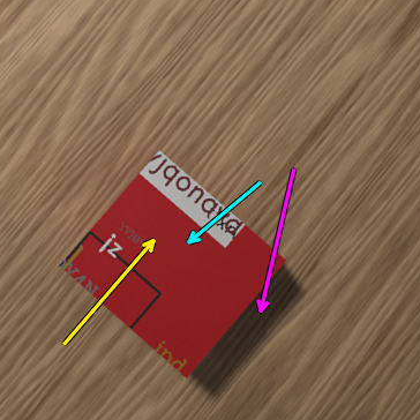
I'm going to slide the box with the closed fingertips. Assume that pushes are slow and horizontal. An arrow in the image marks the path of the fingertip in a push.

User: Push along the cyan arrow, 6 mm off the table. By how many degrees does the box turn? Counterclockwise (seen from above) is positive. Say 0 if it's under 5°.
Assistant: 0
